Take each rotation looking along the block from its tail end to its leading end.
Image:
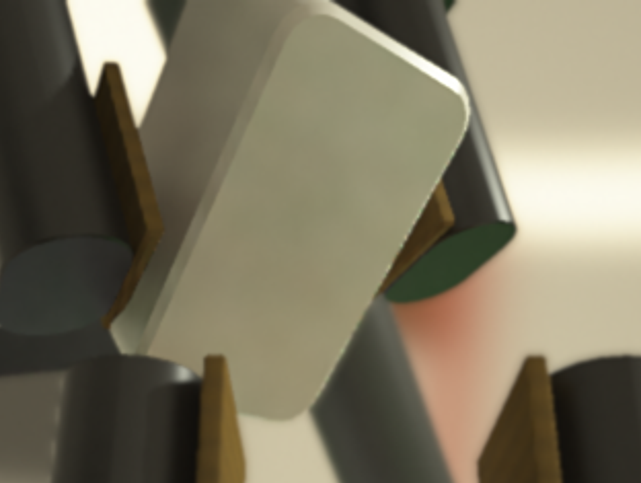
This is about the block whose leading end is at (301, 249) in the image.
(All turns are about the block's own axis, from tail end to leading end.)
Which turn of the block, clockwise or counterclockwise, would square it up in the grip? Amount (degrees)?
clockwise, 20°
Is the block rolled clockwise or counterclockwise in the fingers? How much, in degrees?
counterclockwise, 20°
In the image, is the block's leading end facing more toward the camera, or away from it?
toward
